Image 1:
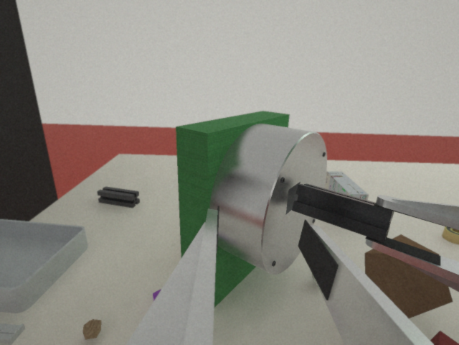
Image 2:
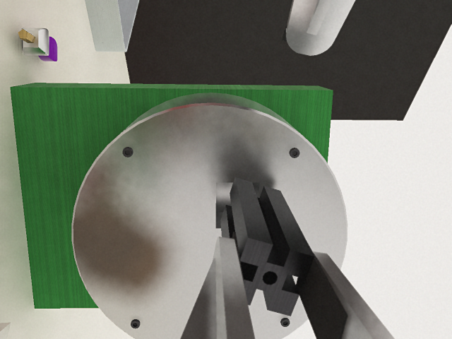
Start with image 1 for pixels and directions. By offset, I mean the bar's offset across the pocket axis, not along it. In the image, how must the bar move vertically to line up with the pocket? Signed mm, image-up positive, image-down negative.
-2.4 mm
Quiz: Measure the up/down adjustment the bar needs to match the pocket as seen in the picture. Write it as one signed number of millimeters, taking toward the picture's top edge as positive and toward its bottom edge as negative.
-2.4 mm
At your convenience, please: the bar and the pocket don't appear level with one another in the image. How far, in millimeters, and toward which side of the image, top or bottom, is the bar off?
Toward the top, 2.4 mm
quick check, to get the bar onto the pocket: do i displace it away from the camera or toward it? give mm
away from the camera, 3.7 mm
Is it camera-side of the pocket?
Yes.
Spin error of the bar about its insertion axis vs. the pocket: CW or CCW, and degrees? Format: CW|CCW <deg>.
CW 17.0
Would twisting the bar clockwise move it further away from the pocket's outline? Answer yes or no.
Yes
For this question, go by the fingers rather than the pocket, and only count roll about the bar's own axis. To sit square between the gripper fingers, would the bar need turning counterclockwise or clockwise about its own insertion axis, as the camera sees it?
Counterclockwise
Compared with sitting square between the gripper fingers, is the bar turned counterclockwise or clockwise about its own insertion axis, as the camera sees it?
Clockwise
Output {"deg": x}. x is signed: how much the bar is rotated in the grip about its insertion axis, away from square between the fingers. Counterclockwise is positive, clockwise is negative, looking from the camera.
{"deg": -7.4}
